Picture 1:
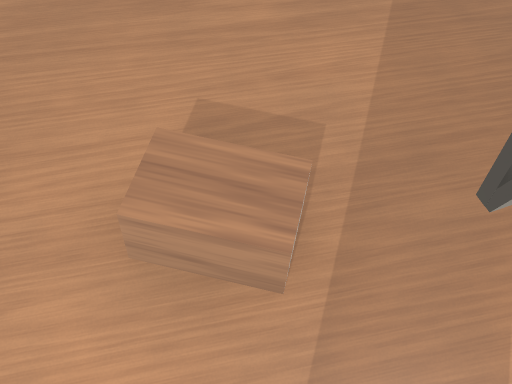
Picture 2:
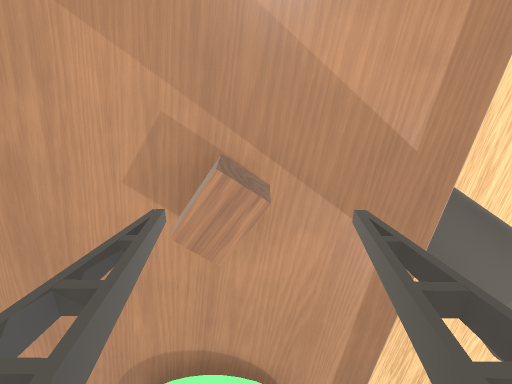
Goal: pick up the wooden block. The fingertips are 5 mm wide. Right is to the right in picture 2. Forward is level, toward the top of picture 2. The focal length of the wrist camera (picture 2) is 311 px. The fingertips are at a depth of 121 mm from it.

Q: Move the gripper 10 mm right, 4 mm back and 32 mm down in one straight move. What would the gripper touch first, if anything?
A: Nothing

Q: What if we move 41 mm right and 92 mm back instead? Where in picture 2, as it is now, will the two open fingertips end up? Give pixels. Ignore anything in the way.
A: (266, 373) and (409, 374)

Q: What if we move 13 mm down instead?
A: (174, 200) and (344, 201)

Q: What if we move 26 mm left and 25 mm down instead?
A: (125, 189) and (282, 189)

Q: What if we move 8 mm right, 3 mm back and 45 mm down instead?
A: (205, 179) and (344, 180)

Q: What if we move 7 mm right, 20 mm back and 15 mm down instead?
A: (195, 238) and (353, 238)

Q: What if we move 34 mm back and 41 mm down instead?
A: (193, 233) and (324, 233)

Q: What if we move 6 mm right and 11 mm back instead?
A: (183, 238) and (364, 239)

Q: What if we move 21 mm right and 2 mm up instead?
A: (218, 217) and (408, 218)
